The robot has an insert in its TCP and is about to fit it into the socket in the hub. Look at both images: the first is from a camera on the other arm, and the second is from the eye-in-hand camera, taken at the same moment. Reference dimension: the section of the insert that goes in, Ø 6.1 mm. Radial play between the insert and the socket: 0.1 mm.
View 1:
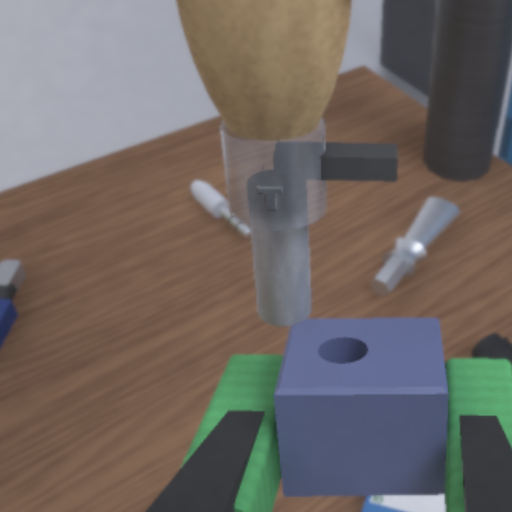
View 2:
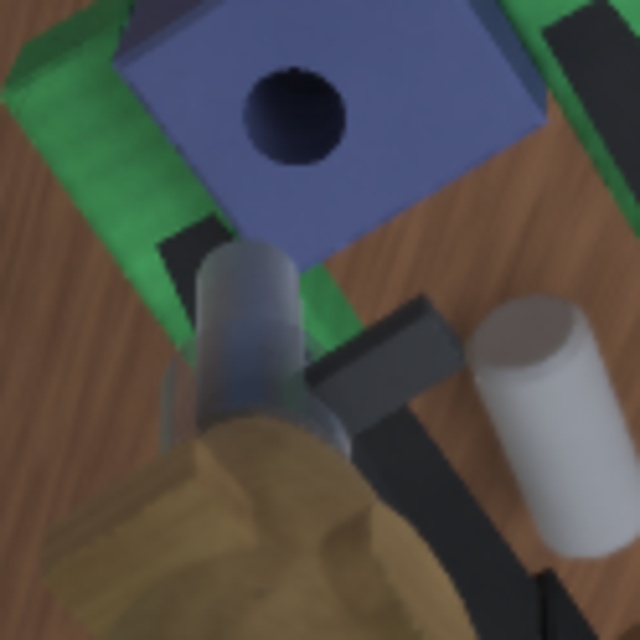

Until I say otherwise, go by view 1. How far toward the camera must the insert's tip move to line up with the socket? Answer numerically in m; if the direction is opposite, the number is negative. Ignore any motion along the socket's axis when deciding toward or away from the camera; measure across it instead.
-0.004

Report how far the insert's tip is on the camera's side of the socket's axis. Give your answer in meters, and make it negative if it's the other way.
0.004

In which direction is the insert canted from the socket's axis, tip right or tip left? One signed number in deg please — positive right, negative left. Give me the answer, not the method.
-1

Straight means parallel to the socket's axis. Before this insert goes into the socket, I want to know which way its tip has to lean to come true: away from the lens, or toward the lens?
Toward the lens
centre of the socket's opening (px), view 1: x=343, y=350
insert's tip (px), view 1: x=284, y=311
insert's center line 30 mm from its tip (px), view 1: x=268, y=48
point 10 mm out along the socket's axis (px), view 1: x=340, y=279
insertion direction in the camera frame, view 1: [0.00, 0.89, 0.46]
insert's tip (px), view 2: x=247, y=282
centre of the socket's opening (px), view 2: x=294, y=117
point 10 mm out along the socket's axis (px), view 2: x=284, y=176
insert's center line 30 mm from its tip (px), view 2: x=259, y=568
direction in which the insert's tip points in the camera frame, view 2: [-0.10, -0.53, 0.84]
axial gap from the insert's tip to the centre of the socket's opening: 0.008 m
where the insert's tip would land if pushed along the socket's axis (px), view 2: x=258, y=229
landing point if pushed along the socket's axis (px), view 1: x=289, y=371
